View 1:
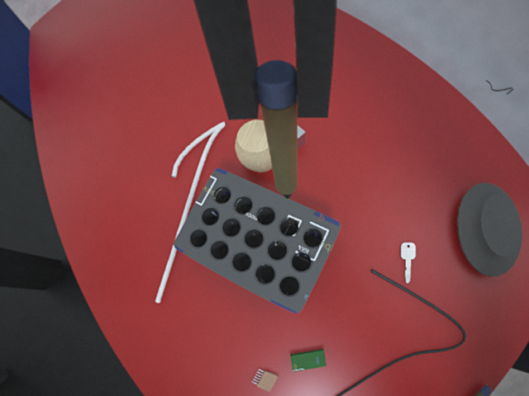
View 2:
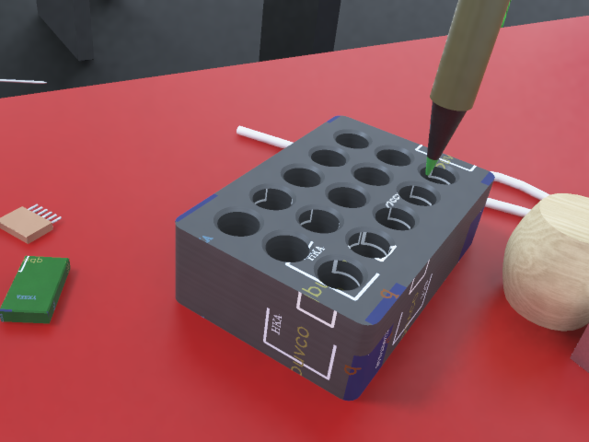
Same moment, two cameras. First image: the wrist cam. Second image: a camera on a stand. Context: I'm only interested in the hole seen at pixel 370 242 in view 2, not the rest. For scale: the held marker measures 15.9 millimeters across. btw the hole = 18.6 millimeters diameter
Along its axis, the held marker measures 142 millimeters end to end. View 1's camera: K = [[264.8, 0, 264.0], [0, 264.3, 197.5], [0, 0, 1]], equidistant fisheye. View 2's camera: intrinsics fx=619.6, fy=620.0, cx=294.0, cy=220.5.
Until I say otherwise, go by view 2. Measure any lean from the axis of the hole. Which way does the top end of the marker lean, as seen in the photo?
Right
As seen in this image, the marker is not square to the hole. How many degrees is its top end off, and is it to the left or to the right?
2.2 degrees, to the right
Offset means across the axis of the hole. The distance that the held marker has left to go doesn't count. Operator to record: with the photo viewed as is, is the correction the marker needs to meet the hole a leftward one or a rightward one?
Leftward
